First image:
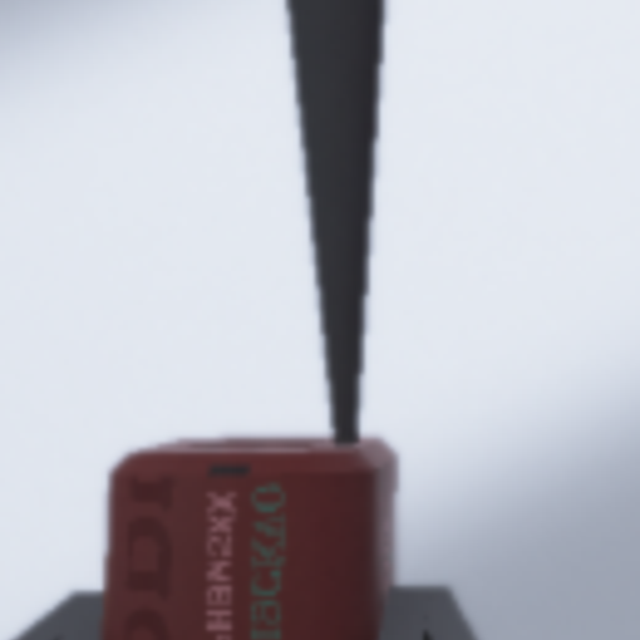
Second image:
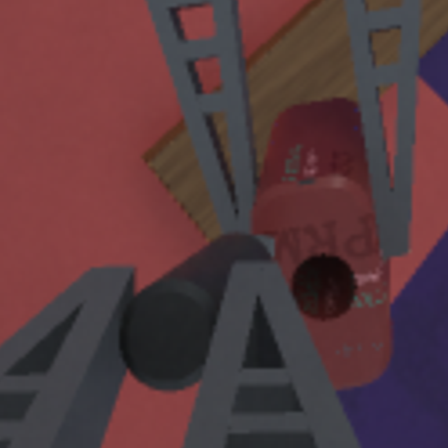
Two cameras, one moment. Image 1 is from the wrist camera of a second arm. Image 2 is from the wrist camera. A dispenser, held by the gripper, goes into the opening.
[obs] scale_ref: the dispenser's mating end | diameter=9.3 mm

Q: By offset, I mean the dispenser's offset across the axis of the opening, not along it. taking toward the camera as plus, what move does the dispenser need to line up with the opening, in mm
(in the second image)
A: -5.8 mm
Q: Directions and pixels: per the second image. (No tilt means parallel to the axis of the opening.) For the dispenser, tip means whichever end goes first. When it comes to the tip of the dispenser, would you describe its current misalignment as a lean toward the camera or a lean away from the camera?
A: Away
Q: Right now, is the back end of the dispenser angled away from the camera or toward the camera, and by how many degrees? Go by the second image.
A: Toward the camera, 14 degrees
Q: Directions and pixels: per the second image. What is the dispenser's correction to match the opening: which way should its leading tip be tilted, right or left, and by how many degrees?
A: Left, 4 degrees
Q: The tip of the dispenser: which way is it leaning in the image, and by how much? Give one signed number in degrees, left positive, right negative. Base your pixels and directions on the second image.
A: -4°
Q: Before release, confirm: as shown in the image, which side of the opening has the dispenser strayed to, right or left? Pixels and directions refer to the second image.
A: Left
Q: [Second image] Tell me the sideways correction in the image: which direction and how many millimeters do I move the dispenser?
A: Right, 9.5 mm
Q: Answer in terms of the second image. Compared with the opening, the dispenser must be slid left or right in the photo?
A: Right
